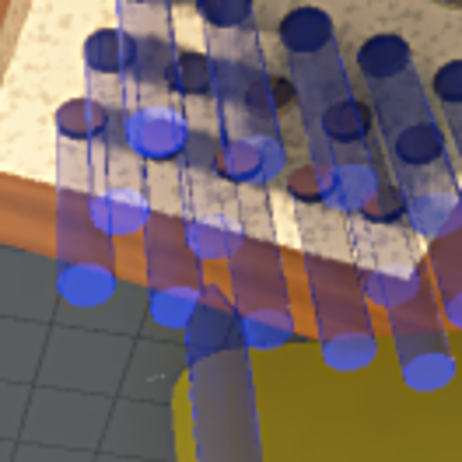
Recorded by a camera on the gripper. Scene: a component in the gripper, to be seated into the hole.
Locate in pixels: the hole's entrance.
[271, 97]

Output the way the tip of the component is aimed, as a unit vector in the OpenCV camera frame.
[-0.03, -0.80, 0.60]

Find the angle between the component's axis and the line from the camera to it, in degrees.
46°

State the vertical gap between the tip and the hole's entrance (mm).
52 mm

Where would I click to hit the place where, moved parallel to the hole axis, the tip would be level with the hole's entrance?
[185, 99]

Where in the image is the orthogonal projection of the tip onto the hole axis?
[311, 286]

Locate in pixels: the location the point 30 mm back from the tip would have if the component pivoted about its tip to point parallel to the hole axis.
[228, 434]

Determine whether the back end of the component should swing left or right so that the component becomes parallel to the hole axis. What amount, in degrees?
right, 1°

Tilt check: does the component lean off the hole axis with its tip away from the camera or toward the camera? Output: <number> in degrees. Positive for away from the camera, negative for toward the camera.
-4

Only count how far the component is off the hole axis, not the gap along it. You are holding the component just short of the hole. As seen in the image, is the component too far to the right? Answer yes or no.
No
